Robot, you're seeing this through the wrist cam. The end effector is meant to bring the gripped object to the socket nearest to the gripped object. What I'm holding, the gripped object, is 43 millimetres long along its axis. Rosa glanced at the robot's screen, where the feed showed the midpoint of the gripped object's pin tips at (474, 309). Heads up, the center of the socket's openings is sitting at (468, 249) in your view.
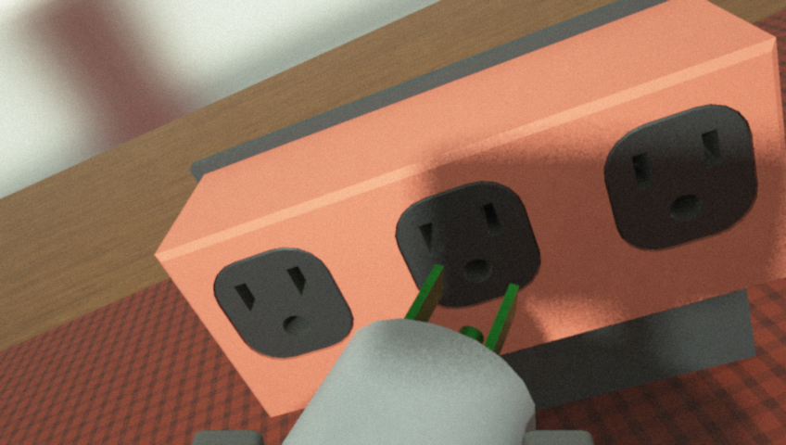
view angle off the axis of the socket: 34.0°
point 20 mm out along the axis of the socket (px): (477, 311)
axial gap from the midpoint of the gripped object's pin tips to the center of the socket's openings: 23.6 mm
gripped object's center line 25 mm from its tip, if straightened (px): (490, 426)
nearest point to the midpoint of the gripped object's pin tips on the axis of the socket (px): (479, 324)
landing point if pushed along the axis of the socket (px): (464, 235)
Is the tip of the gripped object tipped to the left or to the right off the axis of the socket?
right
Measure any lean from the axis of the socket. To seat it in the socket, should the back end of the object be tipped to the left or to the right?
right
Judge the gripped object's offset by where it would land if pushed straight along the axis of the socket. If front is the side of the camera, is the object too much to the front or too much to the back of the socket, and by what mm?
Too much to the front, 3.4 mm.
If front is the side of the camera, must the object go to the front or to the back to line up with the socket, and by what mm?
To the back, 3.4 mm.
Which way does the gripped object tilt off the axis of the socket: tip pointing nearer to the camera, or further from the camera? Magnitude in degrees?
nearer, 1.1°
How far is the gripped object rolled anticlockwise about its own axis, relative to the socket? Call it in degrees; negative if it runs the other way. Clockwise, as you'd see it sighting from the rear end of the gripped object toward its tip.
-21.9
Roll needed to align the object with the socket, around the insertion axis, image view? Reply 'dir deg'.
ccw 21.9
